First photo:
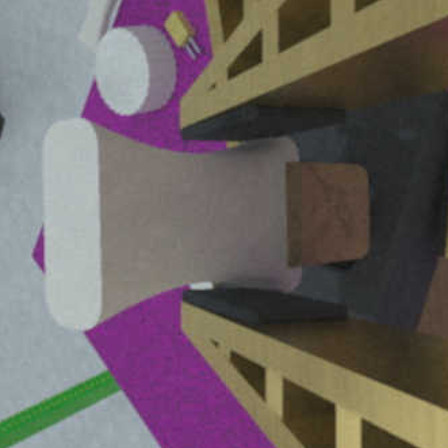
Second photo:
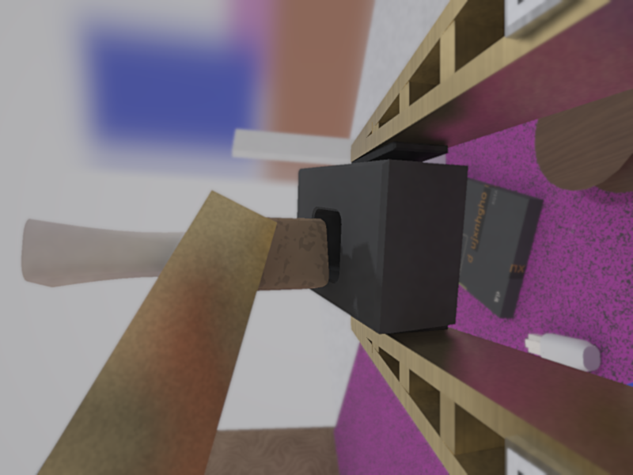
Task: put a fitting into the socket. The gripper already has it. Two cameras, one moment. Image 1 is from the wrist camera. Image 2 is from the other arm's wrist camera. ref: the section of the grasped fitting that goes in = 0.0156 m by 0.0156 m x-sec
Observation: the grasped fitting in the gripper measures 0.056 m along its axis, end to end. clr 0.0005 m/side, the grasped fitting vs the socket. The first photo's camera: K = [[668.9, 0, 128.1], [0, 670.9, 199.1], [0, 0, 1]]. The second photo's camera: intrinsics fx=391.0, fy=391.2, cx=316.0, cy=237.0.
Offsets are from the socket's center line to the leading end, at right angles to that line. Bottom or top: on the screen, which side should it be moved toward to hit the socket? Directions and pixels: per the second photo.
top
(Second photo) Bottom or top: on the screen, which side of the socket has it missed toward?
bottom
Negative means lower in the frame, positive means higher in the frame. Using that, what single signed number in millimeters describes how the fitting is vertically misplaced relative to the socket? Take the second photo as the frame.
-3 mm
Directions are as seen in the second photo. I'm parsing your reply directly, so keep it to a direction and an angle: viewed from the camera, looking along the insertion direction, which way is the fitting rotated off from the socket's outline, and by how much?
counterclockwise 17°
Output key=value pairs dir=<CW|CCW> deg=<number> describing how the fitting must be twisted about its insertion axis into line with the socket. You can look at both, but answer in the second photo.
dir=CW deg=17
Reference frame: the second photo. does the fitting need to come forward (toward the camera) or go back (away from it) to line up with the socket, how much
back, 1 mm
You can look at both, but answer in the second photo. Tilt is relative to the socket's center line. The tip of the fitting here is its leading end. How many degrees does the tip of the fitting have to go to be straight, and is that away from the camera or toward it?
2°, away from the camera
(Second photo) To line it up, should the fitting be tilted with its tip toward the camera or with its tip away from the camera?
Tilt it 2° with its tip away from the camera.
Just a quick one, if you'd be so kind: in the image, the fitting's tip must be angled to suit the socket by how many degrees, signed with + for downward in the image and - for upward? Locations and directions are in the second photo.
-2°
